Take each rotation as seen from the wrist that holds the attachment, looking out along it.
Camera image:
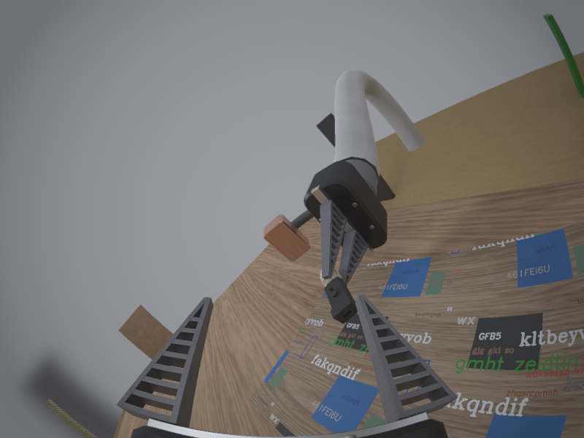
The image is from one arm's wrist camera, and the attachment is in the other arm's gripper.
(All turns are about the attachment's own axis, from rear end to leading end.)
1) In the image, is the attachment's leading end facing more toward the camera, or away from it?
toward
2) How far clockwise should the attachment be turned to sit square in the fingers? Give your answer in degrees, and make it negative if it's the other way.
-6
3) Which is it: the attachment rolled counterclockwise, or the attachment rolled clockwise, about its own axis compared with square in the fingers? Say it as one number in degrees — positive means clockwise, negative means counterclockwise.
6
